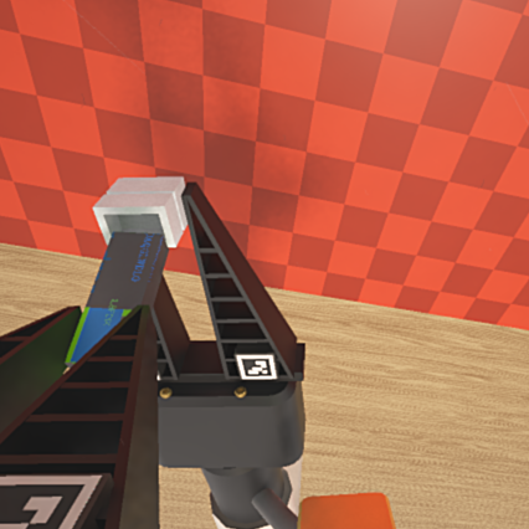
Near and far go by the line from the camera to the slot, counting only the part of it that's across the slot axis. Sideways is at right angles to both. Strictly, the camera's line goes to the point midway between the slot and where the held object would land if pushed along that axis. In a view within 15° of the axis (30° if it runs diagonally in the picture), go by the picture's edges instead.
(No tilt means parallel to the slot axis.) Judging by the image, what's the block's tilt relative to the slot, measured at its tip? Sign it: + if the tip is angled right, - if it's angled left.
-11°

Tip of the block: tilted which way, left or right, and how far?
11° to the left

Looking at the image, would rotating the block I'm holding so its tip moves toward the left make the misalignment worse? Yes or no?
Yes

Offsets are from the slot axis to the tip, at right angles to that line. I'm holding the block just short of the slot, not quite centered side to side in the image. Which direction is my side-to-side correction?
Leftward.

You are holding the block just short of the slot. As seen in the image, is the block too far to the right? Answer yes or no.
Yes

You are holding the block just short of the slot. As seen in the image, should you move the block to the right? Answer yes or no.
No

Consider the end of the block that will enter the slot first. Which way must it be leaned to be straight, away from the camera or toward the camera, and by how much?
Away from the camera, 17°

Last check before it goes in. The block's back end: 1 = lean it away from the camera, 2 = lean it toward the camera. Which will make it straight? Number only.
2

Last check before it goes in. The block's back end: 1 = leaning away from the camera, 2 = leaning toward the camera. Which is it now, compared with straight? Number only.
1
